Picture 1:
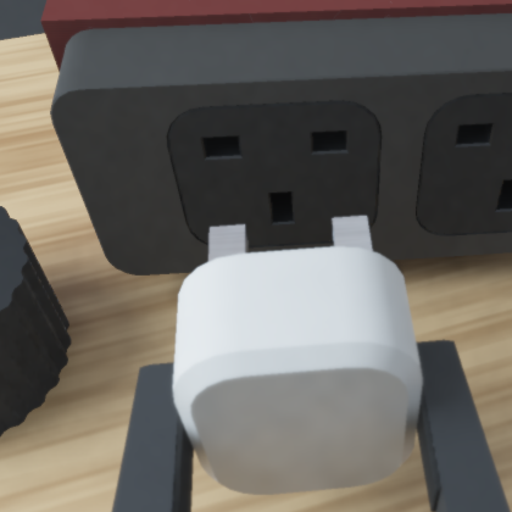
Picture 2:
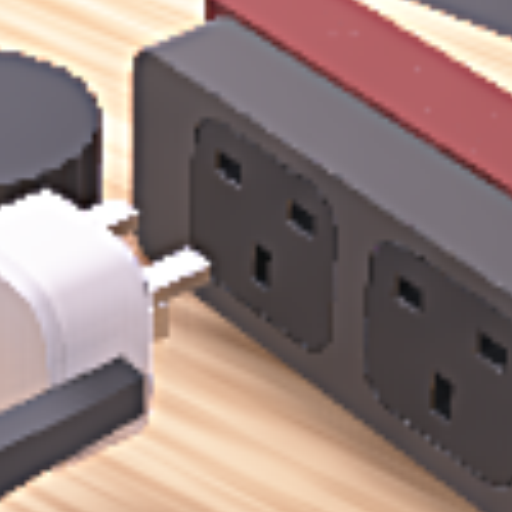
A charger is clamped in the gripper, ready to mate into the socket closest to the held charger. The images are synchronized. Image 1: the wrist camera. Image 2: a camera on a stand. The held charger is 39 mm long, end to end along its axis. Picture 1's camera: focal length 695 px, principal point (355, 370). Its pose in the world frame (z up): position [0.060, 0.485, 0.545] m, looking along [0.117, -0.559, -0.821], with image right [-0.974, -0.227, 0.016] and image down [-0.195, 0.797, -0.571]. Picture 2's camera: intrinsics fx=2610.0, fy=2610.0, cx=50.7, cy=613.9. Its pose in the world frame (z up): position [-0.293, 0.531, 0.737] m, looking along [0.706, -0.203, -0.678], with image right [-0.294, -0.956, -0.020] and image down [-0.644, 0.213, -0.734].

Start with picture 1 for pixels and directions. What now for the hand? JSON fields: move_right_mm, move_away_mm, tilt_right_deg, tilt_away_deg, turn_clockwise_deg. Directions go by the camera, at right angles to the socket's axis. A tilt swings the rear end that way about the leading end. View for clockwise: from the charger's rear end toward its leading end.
{"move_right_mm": -1.9, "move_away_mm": 1.2, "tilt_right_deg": 0, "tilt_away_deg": 0, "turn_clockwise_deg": 1}
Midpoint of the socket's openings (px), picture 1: (279, 182)
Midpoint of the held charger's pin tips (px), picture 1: (293, 263)
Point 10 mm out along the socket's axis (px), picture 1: (281, 214)
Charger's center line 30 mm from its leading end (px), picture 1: (302, 393)
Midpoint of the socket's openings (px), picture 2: (262, 234)
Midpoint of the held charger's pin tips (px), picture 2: (164, 280)
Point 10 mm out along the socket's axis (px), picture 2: (221, 252)
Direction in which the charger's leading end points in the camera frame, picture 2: [0.81, -0.41, 0.42]
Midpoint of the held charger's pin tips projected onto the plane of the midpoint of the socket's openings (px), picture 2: (268, 234)
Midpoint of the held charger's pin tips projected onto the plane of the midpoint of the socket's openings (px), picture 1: (287, 177)
